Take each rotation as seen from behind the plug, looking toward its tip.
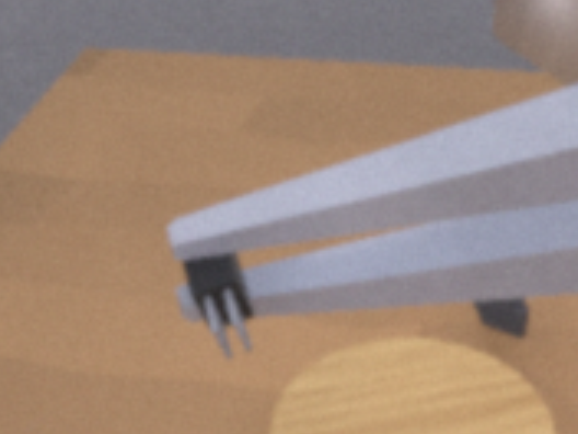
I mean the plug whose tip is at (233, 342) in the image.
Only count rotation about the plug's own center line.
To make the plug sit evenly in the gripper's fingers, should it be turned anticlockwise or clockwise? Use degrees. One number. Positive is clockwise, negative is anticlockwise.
-14
